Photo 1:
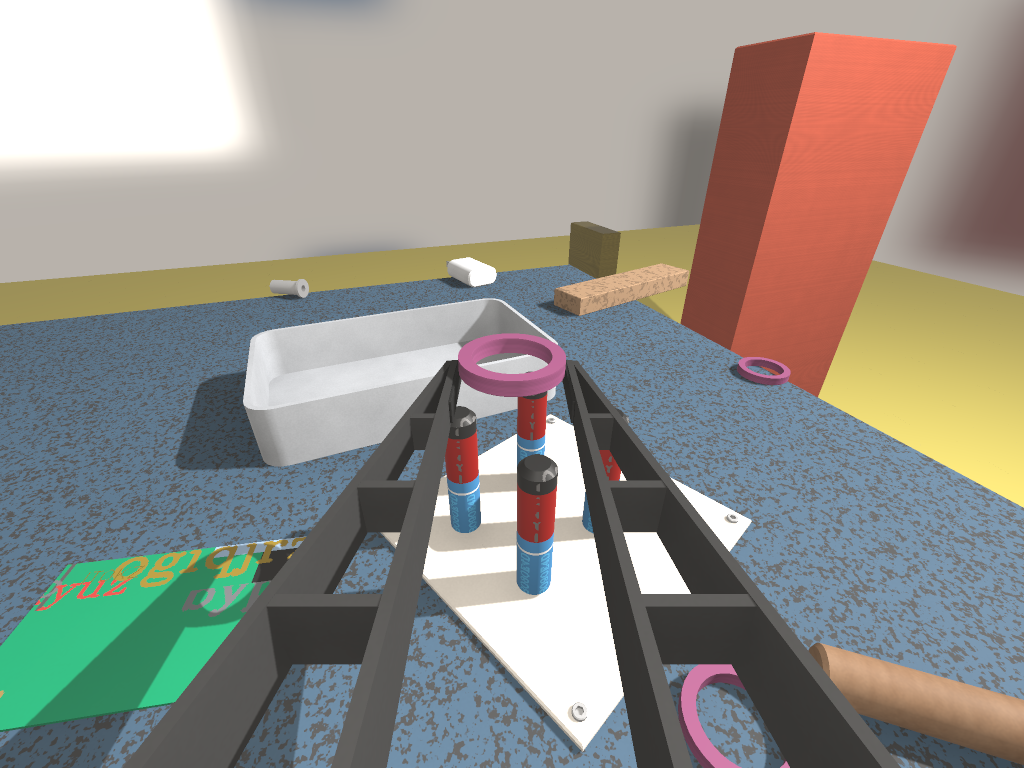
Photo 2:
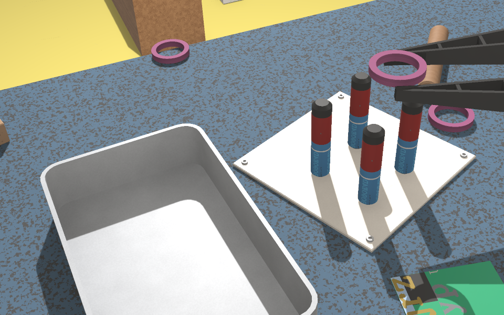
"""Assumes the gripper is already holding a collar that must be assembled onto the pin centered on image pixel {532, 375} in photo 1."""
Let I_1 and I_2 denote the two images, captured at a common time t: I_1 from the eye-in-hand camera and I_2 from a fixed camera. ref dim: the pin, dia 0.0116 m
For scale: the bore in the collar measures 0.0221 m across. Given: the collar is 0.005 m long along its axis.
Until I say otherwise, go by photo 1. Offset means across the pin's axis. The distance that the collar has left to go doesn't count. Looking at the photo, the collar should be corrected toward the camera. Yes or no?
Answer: No
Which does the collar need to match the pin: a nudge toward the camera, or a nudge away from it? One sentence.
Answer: It needs a nudge away from the camera.
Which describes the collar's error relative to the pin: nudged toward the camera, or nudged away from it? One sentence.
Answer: It's nudged toward the camera.
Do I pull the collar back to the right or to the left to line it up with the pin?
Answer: right
